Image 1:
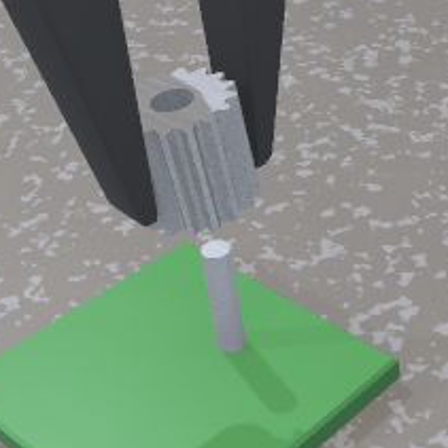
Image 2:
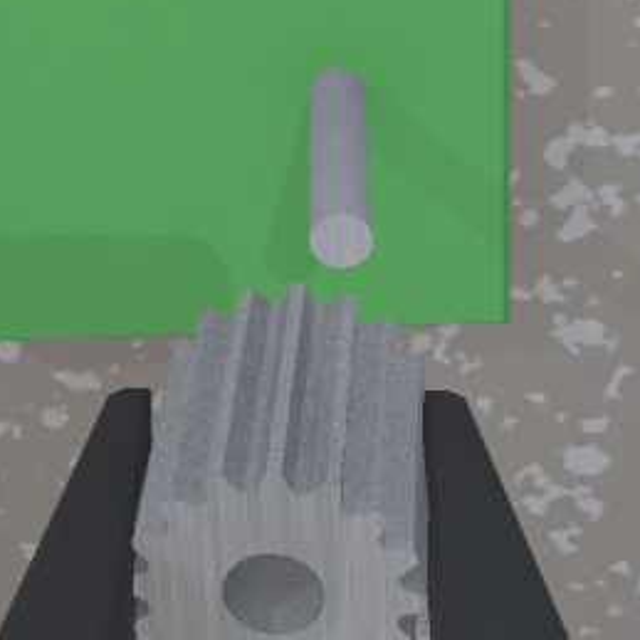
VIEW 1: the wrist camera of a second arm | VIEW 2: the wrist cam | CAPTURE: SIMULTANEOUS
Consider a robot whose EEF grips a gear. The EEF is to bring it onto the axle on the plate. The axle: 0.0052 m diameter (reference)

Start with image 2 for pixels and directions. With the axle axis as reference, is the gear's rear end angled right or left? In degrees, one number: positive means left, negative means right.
5

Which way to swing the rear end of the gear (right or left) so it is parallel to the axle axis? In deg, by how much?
Right, 5°

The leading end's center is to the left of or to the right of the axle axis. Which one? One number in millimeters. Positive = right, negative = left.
-3.6

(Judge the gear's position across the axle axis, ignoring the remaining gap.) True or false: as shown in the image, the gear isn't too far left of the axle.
False

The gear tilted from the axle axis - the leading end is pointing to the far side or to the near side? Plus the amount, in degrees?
Far side, 1°

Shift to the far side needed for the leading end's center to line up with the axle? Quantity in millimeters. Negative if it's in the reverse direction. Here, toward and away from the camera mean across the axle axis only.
-3.2

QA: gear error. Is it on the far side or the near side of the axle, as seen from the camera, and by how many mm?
Far side, 3.2 mm
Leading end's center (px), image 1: (199, 198)
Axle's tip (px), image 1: (215, 248)
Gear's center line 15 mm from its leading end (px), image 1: (178, 123)
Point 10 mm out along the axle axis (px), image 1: (207, 202)
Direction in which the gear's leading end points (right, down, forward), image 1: [0.06, 0.79, 0.61]
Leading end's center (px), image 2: (297, 394)
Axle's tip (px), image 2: (341, 241)
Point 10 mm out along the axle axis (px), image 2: (344, 321)
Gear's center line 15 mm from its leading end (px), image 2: (279, 545)
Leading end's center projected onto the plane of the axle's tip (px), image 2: (298, 274)
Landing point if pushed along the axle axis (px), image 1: (211, 265)
